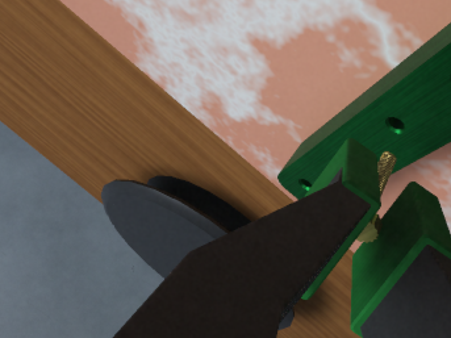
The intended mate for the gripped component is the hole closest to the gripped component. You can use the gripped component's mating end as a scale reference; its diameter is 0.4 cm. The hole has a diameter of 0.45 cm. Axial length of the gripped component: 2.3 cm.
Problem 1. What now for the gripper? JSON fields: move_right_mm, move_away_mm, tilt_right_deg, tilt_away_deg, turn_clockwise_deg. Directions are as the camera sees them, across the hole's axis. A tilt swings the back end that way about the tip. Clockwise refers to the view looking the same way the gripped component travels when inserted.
{"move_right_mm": -2.9, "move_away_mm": 1.1, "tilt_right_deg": -5, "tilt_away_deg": 7, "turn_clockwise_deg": 0}
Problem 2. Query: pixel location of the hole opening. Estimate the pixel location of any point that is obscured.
(395, 125)
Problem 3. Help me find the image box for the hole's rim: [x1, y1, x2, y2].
[387, 118, 403, 131]
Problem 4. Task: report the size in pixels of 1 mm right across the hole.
3.8
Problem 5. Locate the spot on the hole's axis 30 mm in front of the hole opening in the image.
(340, 213)
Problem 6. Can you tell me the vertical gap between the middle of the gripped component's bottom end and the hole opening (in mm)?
10
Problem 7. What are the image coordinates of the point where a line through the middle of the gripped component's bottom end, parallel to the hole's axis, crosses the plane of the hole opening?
(406, 128)
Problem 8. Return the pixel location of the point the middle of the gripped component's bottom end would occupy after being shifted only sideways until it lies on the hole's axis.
(378, 153)
